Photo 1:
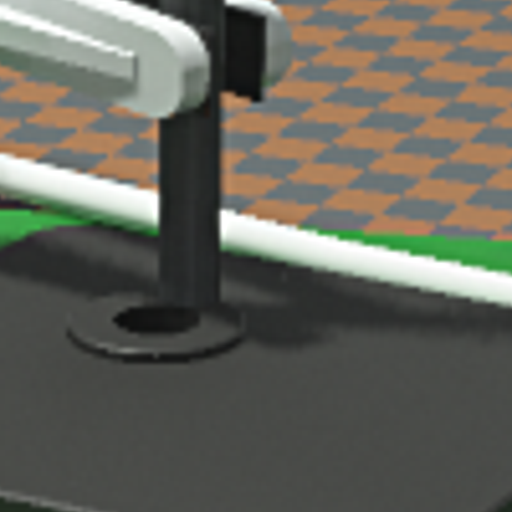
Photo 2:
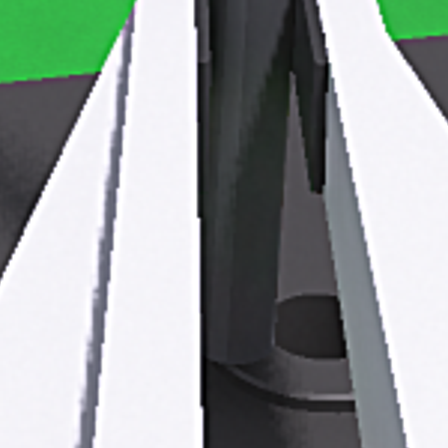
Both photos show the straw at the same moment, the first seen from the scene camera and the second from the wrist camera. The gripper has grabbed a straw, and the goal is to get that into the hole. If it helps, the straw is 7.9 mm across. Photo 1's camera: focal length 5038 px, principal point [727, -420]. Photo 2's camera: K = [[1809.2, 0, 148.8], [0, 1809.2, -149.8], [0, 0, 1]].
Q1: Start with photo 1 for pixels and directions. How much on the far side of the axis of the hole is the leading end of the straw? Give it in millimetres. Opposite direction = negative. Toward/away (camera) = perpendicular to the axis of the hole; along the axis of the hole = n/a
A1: +8.2
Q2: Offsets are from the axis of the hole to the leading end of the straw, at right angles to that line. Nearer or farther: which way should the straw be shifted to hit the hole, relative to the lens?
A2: Nearer
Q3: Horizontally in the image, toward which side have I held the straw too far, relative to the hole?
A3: The right.
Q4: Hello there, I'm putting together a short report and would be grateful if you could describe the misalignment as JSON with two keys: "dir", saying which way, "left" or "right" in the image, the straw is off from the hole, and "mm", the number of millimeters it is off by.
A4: {"dir": "right", "mm": 3.9}
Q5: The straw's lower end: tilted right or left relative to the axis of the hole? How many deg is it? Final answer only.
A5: 0°
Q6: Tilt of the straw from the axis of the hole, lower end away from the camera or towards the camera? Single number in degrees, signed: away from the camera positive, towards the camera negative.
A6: +3
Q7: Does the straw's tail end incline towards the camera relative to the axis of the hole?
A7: yes
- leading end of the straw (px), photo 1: [188, 295]
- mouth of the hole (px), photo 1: [156, 320]
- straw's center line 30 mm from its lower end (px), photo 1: [192, 72]
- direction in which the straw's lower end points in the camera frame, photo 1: [-0.04, 0.97, 0.25]
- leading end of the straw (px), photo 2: [231, 340]
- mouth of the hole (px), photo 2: [321, 326]
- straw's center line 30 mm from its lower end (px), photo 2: [248, 46]
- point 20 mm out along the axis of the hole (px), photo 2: [327, 139]
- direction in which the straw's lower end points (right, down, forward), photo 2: [-0.04, 0.95, 0.30]
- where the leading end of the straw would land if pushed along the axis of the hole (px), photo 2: [231, 343]
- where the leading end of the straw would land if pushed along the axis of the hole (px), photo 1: [188, 297]
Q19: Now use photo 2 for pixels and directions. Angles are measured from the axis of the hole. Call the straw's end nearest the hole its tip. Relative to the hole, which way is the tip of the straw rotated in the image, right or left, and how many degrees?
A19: Left, 2 degrees
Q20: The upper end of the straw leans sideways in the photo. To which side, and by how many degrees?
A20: Right, 2°
